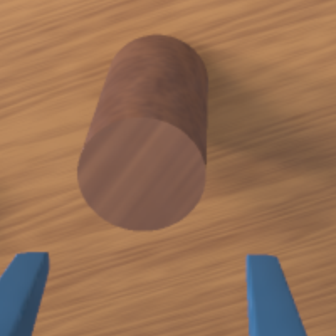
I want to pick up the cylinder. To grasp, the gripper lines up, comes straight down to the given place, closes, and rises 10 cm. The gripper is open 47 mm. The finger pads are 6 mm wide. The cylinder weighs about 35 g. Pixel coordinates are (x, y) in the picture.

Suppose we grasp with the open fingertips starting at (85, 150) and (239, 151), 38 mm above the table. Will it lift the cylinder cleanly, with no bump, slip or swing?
Yes.
